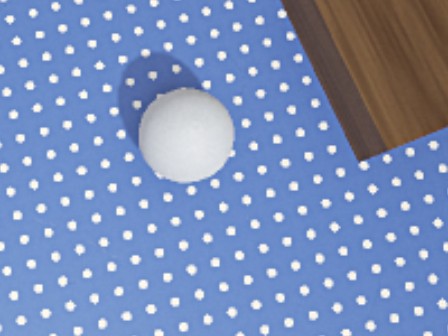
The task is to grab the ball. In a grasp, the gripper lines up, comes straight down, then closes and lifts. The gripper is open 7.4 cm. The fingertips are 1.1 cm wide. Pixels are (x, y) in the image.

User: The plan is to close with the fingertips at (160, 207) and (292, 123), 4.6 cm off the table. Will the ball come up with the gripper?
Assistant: No
